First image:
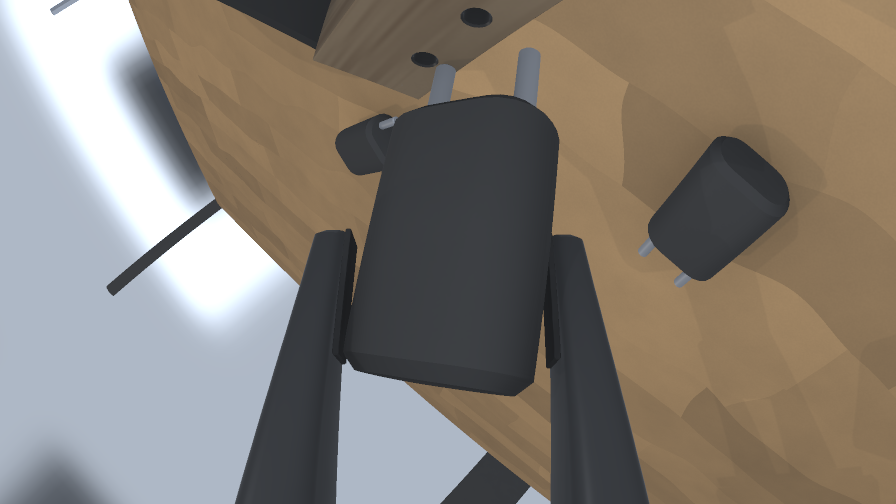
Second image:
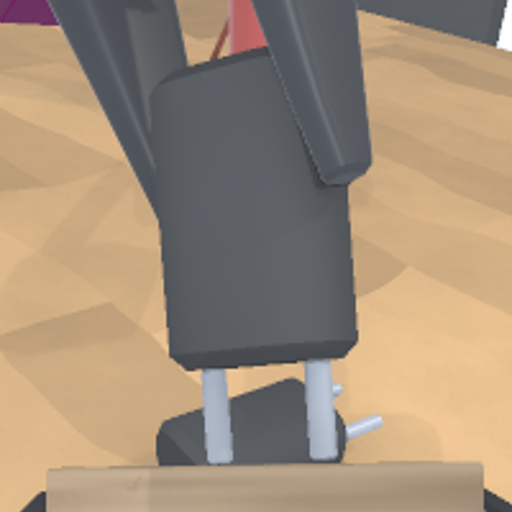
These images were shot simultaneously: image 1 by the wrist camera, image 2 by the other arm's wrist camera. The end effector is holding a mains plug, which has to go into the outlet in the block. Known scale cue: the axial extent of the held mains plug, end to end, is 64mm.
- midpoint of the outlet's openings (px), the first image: (448, 40)
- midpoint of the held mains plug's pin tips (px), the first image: (486, 60)
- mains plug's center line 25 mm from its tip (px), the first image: (469, 165)
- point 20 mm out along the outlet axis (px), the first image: (434, 128)
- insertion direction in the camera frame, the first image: [0.13, -0.97, 0.19]
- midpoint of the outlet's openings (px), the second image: (274, 464)
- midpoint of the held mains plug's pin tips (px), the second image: (270, 461)
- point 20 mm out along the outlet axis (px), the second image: (272, 336)
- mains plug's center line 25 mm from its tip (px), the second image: (259, 311)
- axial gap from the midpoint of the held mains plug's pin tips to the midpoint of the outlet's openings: 0 mm
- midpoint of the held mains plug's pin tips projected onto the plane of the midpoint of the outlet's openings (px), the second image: (270, 464)
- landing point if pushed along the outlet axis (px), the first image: (486, 59)
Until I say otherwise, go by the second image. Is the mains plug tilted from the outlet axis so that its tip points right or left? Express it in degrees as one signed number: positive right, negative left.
3
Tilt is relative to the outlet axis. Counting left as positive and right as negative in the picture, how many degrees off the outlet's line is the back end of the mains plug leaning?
3°
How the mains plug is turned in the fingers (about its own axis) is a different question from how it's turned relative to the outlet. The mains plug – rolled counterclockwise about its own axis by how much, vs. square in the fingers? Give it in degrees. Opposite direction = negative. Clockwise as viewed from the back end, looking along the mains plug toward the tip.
29
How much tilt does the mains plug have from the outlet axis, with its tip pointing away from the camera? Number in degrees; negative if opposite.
5
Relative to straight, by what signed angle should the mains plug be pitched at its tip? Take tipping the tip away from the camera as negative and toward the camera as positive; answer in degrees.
+5°
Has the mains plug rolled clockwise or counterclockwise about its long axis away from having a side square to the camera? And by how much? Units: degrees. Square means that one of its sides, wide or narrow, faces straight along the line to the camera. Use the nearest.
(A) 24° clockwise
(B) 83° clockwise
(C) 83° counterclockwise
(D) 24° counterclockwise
A
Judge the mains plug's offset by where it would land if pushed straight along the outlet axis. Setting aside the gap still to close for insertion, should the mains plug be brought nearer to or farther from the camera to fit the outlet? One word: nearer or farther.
nearer
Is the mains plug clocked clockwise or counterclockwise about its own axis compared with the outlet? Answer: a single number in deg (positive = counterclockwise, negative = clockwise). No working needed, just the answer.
-28
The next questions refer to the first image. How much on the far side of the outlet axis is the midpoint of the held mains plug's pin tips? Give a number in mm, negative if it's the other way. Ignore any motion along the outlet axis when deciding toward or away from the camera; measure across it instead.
5
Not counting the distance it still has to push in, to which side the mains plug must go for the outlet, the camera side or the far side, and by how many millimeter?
To the camera side, 5 mm.
